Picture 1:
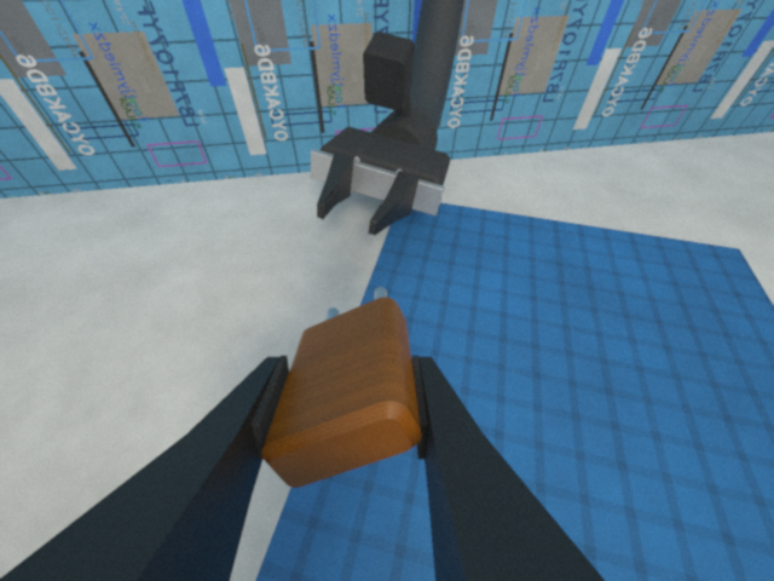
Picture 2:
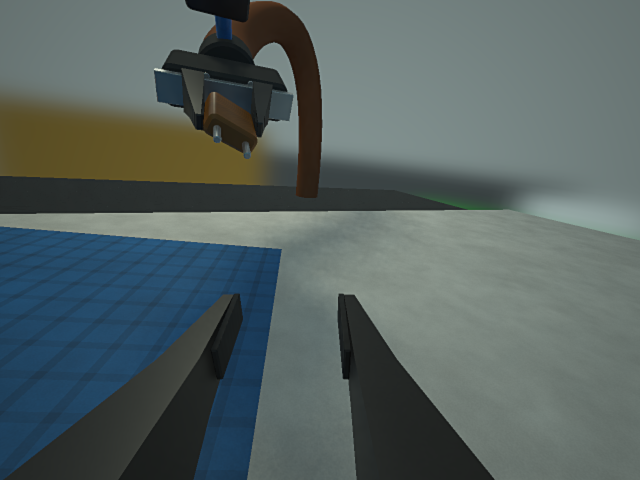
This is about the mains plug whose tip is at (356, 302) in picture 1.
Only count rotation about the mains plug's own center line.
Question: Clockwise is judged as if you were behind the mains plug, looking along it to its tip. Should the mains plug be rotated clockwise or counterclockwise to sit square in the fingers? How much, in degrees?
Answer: Clockwise, 25°
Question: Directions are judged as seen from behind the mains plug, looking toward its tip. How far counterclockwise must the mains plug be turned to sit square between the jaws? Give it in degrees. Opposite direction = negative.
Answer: -25
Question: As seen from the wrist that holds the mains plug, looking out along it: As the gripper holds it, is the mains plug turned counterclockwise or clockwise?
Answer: Counterclockwise
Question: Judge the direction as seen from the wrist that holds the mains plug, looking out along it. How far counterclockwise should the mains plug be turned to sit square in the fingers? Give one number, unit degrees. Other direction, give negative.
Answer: -25
